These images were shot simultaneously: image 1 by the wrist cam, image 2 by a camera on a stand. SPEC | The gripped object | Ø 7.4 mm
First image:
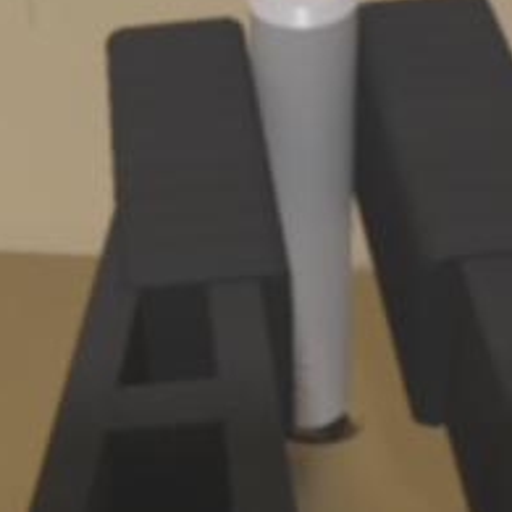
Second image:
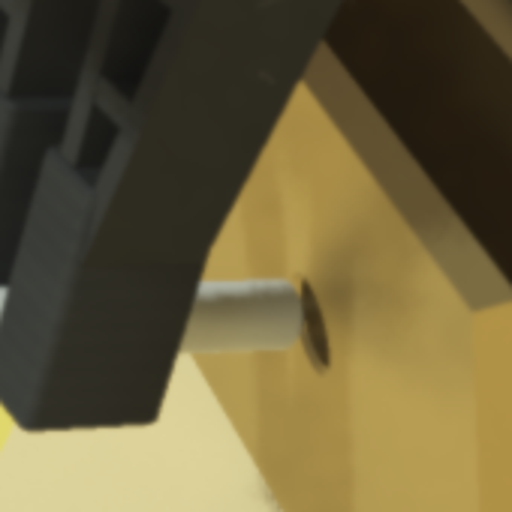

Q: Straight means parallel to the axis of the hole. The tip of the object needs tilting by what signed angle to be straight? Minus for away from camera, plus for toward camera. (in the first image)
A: +23°
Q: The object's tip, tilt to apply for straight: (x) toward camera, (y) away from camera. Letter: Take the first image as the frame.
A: x
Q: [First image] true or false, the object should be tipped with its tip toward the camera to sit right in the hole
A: true
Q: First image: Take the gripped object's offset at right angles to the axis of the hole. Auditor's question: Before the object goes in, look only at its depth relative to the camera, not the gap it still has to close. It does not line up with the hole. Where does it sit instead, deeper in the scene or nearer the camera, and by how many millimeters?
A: Nearer the camera, 2.2 mm
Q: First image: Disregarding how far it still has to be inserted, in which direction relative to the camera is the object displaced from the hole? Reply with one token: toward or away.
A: toward
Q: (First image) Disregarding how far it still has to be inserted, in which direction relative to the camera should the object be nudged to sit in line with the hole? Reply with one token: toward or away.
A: away
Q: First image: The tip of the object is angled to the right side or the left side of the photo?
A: It is angled to the right side.
